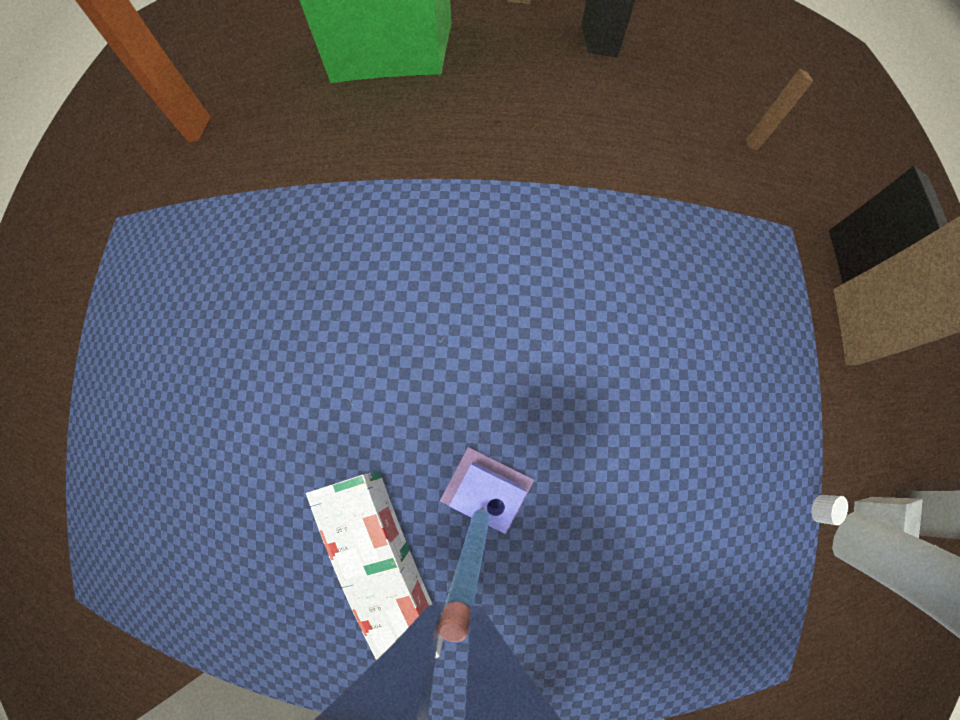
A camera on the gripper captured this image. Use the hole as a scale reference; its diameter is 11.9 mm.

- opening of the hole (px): (495, 507)
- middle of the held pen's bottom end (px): (483, 507)
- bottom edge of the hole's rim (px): (495, 516)
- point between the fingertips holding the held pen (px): (455, 609)
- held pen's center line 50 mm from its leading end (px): (475, 539)
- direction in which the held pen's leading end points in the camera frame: [0.08, 0.03, 1.00]

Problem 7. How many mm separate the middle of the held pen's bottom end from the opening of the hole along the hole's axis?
Can't tell exactly when looking along the axis: about 0 to 25 mm. A look from the side would settle it.
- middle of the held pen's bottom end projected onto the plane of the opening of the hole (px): (483, 503)

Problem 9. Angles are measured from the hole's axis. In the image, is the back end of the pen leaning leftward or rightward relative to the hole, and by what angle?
Leftward, 5°

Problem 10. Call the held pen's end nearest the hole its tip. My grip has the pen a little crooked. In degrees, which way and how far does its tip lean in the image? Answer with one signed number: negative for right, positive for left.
-5°

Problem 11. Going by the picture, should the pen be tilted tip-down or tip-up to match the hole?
tip-down

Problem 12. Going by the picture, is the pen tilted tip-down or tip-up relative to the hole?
tip-up

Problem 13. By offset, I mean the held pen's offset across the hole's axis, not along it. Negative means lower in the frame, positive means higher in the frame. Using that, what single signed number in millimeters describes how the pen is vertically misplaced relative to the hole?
+2.4 mm

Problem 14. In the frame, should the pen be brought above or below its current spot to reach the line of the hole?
Below

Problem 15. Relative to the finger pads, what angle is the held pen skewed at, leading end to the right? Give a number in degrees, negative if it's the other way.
5
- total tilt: 11°
